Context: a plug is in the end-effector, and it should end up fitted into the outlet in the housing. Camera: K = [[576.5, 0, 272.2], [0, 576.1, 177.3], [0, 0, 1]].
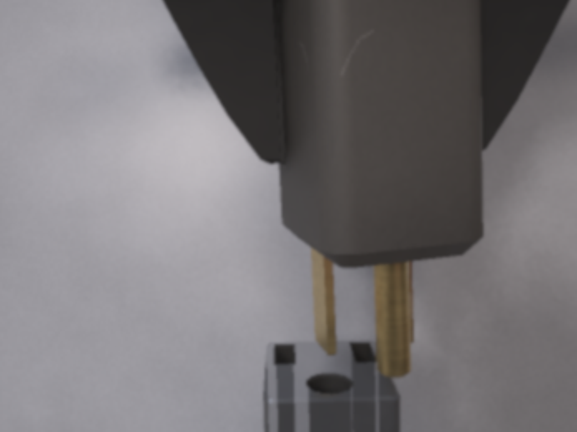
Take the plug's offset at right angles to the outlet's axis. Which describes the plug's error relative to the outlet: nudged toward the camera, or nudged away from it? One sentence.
It's nudged toward the camera.

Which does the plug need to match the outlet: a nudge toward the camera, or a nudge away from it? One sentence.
It needs a nudge away from the camera.

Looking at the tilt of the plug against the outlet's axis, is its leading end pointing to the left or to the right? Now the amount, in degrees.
right, 1 degree

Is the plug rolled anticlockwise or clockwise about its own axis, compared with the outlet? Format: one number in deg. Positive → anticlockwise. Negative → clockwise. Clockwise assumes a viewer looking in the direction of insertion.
+14

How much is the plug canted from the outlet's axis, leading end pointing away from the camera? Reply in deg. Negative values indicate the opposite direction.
+1

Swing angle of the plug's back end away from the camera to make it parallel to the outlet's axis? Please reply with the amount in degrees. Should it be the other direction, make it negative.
+1

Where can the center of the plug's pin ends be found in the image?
x=377, y=355

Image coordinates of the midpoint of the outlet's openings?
x=326, y=366

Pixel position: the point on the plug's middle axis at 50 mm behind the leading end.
x=365, y=14

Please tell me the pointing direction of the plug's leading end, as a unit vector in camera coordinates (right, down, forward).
[0.05, 0.99, 0.11]

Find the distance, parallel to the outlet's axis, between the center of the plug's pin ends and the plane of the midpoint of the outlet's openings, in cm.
0.2 cm

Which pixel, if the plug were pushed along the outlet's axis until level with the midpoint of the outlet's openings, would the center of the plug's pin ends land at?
x=377, y=370
